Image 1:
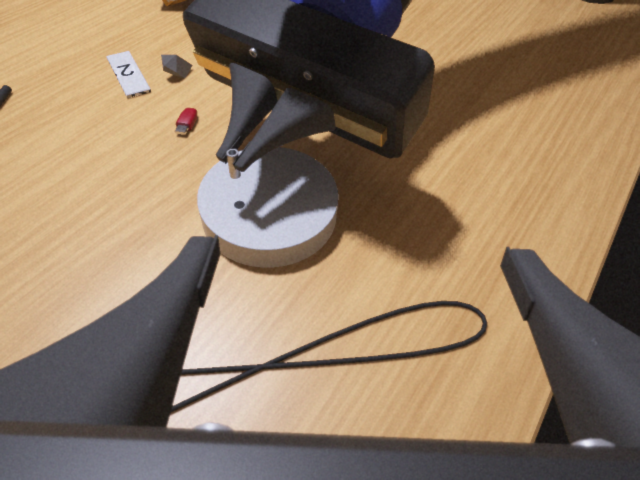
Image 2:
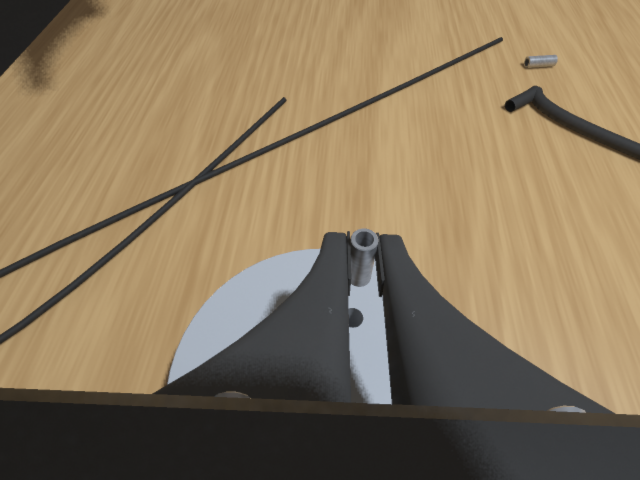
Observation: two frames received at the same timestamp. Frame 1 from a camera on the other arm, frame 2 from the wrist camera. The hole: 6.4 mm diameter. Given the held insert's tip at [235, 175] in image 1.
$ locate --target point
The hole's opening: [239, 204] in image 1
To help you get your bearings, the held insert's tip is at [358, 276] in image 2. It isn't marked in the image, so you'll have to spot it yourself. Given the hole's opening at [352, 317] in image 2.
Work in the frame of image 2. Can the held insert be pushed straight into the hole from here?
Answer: Yes. It's lined up and straight, so push it straight in.
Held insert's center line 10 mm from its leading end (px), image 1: [233, 161]
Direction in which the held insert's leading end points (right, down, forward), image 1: [-0.05, 0.61, 0.79]
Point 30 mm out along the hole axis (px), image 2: [361, 263]
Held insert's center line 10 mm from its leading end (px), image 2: [362, 254]
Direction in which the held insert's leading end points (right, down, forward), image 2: [-0.02, 0.59, 0.80]
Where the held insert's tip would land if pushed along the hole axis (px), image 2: [352, 317]
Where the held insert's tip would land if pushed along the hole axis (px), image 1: [239, 204]
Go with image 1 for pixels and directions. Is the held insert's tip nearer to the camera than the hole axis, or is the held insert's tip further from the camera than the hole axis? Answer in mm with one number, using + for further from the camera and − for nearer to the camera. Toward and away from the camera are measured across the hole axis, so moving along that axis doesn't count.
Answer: -0.1
